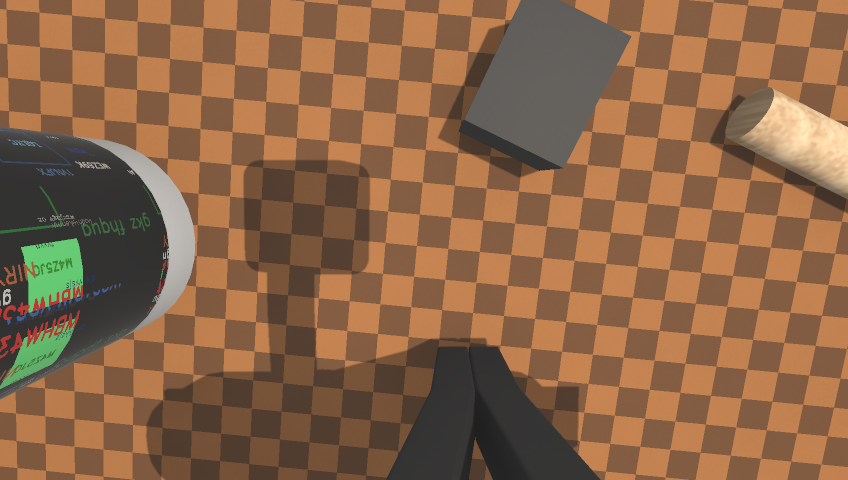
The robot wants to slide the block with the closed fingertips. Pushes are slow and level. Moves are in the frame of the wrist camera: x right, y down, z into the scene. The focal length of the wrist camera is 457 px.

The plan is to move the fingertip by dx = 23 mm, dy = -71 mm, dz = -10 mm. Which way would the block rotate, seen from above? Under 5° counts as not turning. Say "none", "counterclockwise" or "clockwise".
counterclockwise
